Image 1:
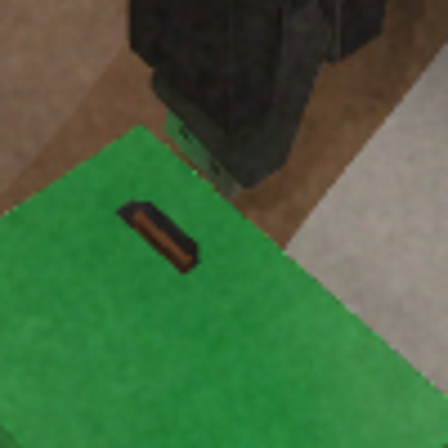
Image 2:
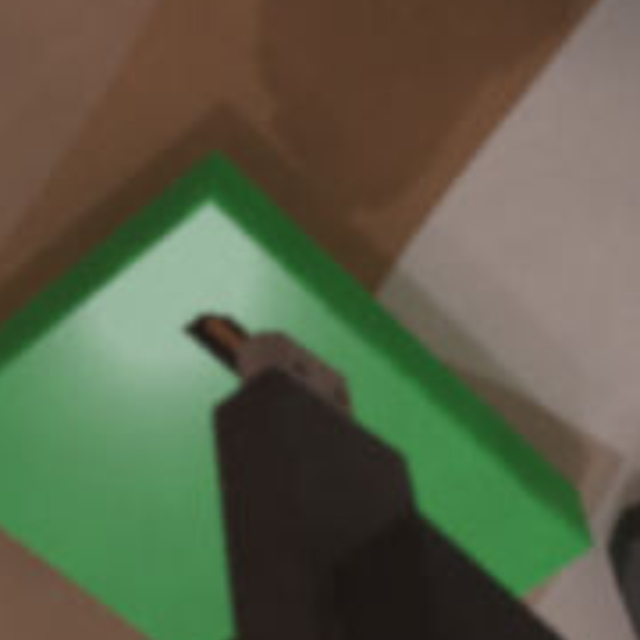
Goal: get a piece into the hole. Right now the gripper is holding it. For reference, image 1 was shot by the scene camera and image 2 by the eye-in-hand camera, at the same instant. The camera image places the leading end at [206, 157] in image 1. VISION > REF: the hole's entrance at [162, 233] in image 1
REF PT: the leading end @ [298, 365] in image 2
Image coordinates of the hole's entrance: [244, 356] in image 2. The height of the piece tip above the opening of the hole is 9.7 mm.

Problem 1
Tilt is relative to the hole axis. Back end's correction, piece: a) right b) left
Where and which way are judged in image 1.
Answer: b
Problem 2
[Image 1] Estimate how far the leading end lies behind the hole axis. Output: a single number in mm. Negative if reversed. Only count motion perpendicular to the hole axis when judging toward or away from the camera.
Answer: 6.1
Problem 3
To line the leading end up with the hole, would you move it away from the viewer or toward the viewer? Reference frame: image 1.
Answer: Toward
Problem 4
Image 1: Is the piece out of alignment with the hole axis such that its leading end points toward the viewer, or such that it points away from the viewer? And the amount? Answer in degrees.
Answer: Away, 8 degrees
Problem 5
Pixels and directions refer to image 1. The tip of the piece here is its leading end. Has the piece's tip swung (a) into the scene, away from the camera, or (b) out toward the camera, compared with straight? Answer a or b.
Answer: a
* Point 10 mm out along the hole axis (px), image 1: [163, 189]
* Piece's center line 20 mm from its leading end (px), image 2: [328, 526]
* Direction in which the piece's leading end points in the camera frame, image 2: [-0.19, -0.52, 0.84]
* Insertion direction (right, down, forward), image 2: [-0.06, -0.39, 0.92]
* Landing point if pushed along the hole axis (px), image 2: [299, 310]
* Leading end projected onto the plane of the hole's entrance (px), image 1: [204, 201]
